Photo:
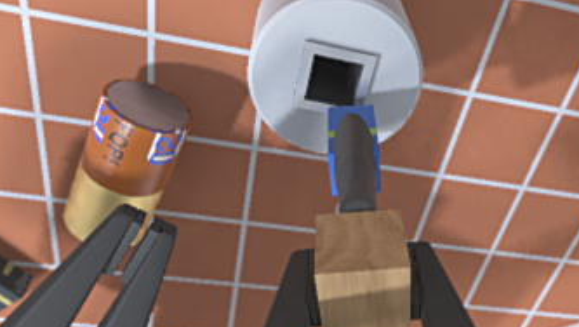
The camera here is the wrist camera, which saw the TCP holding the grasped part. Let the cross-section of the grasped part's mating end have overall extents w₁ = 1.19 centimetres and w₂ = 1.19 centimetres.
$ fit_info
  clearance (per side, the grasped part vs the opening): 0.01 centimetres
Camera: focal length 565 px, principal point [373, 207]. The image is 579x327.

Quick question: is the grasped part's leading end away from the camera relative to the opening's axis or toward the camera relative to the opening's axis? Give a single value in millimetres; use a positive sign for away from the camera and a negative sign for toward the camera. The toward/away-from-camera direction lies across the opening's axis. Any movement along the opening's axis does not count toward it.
+11
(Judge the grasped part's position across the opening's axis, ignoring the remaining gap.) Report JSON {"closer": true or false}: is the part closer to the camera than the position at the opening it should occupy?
{"closer": false}
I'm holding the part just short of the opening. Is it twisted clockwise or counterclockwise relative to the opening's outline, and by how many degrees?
Counterclockwise, 17.4 degrees.
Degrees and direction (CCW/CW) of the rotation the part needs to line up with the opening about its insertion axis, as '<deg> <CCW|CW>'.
17.4 CW
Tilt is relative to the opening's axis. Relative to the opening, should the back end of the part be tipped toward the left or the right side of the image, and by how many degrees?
Toward the right side, 1.6 degrees
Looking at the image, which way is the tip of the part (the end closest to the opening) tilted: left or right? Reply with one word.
right
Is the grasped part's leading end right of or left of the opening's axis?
Right
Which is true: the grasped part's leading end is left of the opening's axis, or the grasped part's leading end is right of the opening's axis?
Right
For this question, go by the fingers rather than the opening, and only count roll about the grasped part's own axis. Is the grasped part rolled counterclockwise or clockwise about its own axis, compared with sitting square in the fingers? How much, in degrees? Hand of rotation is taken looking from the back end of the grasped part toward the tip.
Counterclockwise, 0.1 degrees
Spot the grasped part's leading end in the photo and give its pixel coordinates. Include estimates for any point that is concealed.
[351, 122]
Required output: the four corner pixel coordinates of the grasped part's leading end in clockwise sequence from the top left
[331, 107], [369, 104], [371, 137], [334, 140]
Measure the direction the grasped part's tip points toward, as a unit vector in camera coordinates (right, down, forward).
[-0.07, -0.63, 0.78]
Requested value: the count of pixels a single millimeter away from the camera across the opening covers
3.5
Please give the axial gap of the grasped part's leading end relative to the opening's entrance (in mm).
2 mm
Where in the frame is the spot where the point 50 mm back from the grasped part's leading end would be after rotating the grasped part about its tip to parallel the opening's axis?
[367, 248]
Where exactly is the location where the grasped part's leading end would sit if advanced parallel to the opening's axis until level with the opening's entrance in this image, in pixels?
[351, 119]
